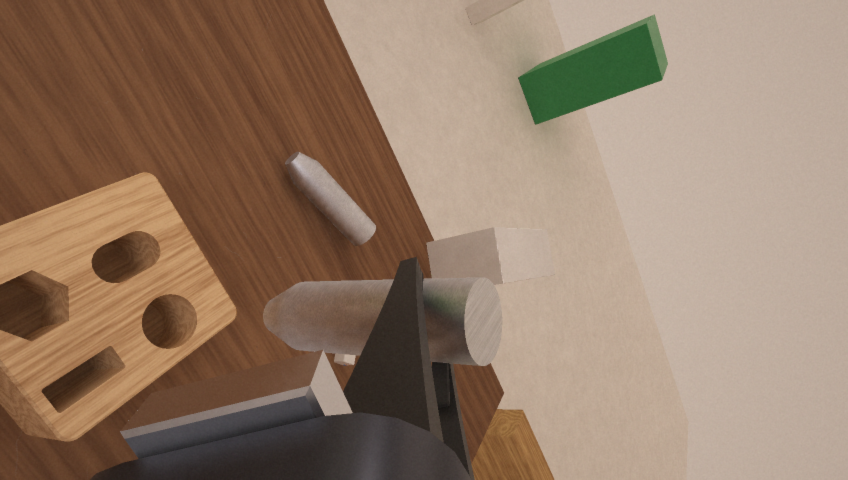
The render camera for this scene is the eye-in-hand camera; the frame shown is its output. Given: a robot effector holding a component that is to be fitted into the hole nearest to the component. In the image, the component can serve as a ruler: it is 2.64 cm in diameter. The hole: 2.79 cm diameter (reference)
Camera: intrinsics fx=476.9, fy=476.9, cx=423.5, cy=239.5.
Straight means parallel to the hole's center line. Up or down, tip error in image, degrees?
Up 7°
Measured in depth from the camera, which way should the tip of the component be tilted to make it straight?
Away from the camera
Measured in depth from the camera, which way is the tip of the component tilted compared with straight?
Toward the camera
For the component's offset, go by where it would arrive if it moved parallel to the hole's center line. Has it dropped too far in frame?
Yes
